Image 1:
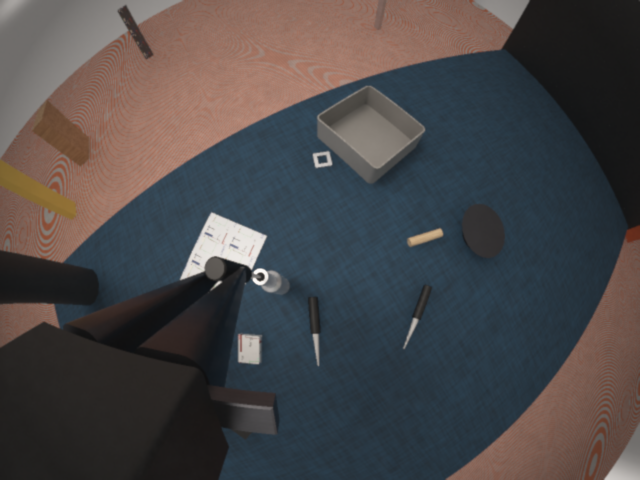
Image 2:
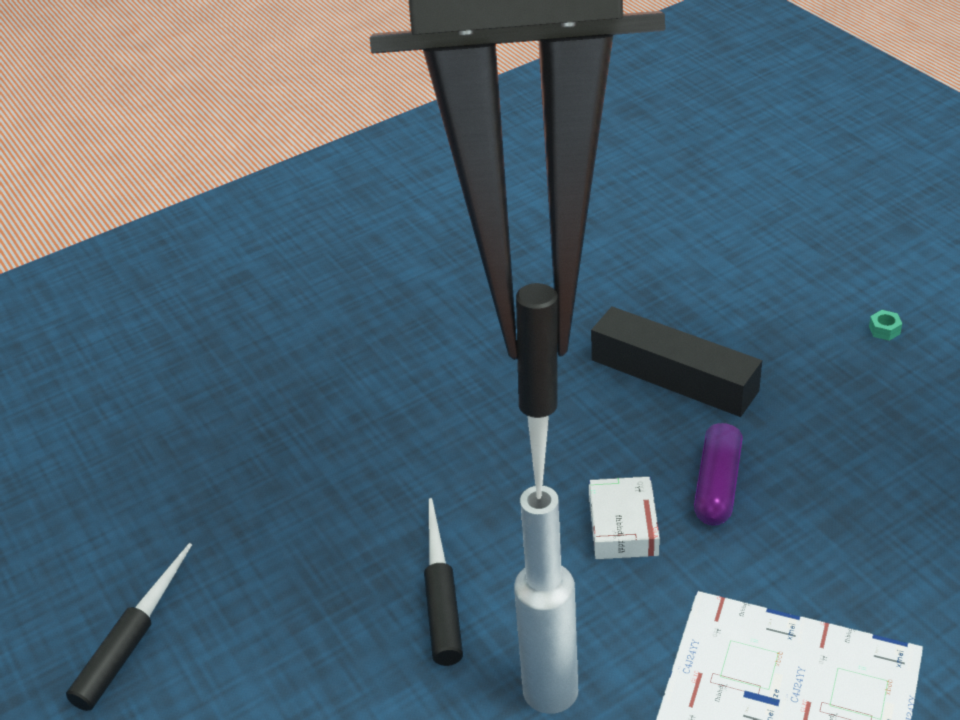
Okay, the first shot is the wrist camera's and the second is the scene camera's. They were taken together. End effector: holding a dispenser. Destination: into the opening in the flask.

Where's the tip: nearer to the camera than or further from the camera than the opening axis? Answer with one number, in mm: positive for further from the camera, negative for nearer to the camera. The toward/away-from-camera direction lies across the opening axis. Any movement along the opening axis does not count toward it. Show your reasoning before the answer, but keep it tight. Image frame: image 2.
Image 2: tip at [538, 497], opening at [539, 499]
Image 1: tip at [260, 276], opening at [260, 276]
Let g be the gap along the axis, d the offset away from image 2's camera, and s the offset to the right in image 2
s ≈ -0.1 mm
In image 2 it looks 1.0 mm out along the axis: 0.66 g + 0.75 d = 1.0
In image 1 it looks 0.2 mm across the axis (down is positive): 0.94 d + 0.35 s = 0.2
Solving: g = 1.2 mm, d = 0.3 mm
=> +0.3

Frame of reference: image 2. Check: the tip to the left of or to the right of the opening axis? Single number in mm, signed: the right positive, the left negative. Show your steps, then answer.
Tip at [538, 497], opening at [539, 499]
Gap along the axis ≈ 1.3 mm
Pushed straight in, it lands at [539, 499]
Its miss has a component of 0.2 px to the left
Scale that way ≈ 2.48 px/mm
Offset = 0.2 / 2.48 = 0.1 mm
=> -0.1

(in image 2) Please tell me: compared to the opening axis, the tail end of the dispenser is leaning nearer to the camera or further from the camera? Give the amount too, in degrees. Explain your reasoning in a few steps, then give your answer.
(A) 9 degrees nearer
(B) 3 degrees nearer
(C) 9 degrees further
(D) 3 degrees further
If it were straight, the dispenser would be seen about 42° from end-on
It's seen about 45° from end-on
Its tail end leans 45 - 42 = 3° further from the camera, so its tip points nearer to the camera
=> D
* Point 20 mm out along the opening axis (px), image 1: [255, 274]
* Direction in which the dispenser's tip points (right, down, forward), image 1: [0.04, 0.19, 0.98]
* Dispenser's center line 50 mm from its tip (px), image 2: [537, 403]
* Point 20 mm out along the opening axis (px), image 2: [537, 465]
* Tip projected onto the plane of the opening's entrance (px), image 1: [260, 277]

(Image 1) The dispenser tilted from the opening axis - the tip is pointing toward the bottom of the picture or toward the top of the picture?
Up
